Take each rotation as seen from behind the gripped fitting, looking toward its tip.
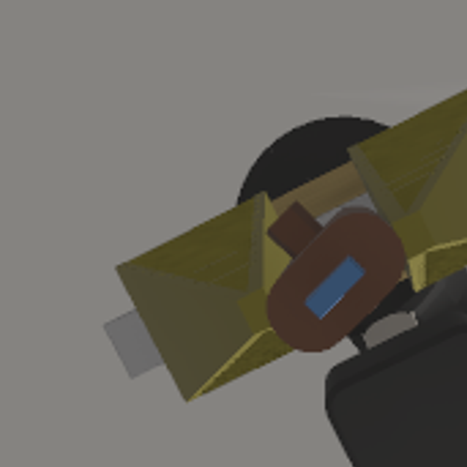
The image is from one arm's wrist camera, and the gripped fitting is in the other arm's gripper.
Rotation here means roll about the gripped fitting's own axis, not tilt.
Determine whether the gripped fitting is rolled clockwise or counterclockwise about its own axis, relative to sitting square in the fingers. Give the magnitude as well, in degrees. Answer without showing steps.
19° clockwise
